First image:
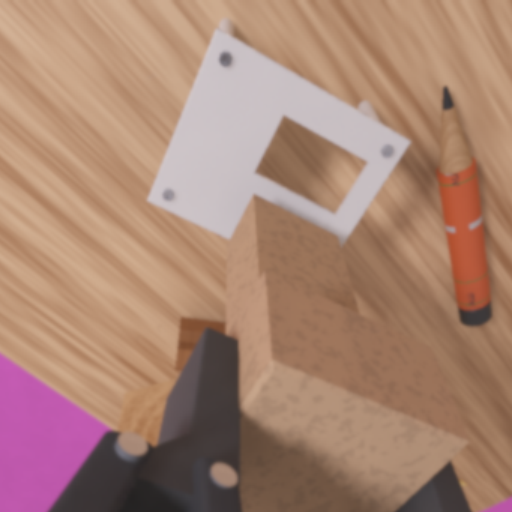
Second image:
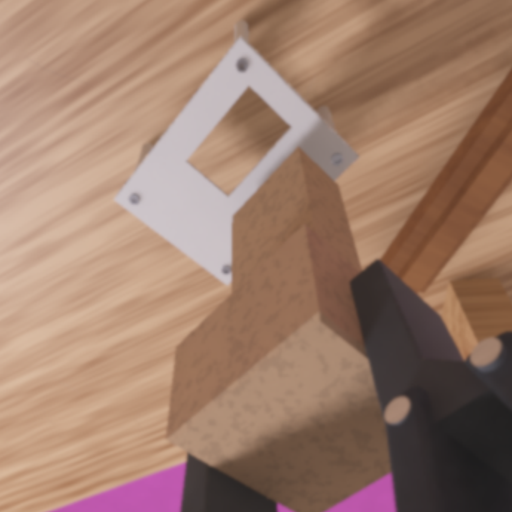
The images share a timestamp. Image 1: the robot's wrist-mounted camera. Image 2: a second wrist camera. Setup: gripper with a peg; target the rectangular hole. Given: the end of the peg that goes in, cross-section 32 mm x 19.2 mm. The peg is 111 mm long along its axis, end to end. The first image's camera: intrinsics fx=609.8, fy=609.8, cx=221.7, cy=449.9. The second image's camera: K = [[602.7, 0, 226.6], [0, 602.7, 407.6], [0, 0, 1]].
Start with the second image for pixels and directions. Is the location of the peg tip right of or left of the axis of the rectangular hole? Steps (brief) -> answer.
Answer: Leading end at (283, 199), rectangular hole at (237, 144)
Gap along the axis ≈ 11.7 mm
Pushed straight in, it lands at (282, 184)
Its miss has a component of 41.2 px right
Scale that way ≈ 2.88 px/mm
Offset = 41.2 / 2.88 = 14.3 mm
Answer: right
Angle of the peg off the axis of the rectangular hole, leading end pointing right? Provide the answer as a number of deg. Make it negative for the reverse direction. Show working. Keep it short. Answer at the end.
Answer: Leading end at (283, 199)
50 mm back along its center line: (294, 279)
If it were straight, that would be at (294, 279)
The difference has a component of 0.0 px right
At about 3.56 px/mm, that's 0.0 / 3.56 = 0.0 mm
Its back end leans asin(0.0 / 50) = 0° that way
Answer: 0
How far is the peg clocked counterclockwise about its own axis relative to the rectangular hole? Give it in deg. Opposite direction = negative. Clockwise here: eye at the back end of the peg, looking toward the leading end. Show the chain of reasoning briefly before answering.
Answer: Across its leading end, its midline runs from (254, 229) to (315, 166)
Matched to the rectangular hole, that would run from (254, 229) to (315, 166)
So it's rolled about 0°
Answer: 0
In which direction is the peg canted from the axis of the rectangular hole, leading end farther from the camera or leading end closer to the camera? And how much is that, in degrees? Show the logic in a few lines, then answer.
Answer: Leading end at (283, 199)
50 mm back along its center line: (294, 279)
If it were straight, that would be at (294, 279)
The difference has a component of 0.0 px farther from the camera
At about 3.04 px/mm, that's 0.0 / 3.04 = 0.0 mm
Its back end leans asin(0.0 / 50) = 0° that way
Answer: 0°
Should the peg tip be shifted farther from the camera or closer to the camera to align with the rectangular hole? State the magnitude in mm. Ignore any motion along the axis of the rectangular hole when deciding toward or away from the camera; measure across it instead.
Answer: 15.4 mm closer
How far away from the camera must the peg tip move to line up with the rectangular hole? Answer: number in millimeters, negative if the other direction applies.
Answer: -15.4
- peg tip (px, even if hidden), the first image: (281, 238)
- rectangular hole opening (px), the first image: (311, 167)
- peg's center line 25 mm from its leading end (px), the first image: (286, 275)
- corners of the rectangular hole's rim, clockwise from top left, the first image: (283, 114), (369, 162), (336, 215), (253, 173)
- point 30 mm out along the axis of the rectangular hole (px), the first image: (320, 205)
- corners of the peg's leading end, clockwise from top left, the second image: (297, 149), (333, 183), (271, 243), (236, 214)
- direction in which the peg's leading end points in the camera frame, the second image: [0.01, -0.70, 0.71]
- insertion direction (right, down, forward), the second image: [0.01, -0.70, 0.71]
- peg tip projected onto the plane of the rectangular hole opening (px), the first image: (279, 223)
